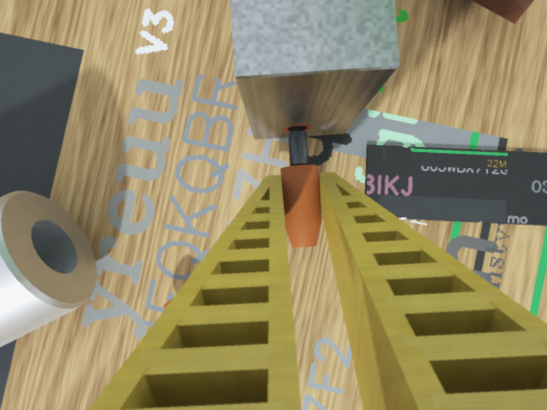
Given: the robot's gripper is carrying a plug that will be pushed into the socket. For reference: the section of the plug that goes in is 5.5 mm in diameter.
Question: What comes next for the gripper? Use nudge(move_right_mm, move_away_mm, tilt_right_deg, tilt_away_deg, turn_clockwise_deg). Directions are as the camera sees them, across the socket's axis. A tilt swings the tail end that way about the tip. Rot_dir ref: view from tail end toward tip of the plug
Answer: nudge(0.2, 2.8, 0, 1, 0)

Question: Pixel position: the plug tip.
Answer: (297, 130)

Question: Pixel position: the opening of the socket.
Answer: (297, 128)

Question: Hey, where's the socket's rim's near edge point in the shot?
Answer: (297, 125)

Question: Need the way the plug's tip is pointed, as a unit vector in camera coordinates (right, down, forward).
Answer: [-0.06, -1.00, 0.04]

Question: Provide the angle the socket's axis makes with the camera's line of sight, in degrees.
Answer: 76 degrees

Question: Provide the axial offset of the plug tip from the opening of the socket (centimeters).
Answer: 0.1 cm

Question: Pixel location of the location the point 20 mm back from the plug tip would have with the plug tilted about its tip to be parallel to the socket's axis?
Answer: (301, 198)

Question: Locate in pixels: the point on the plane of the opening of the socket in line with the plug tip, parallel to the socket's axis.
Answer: (296, 126)
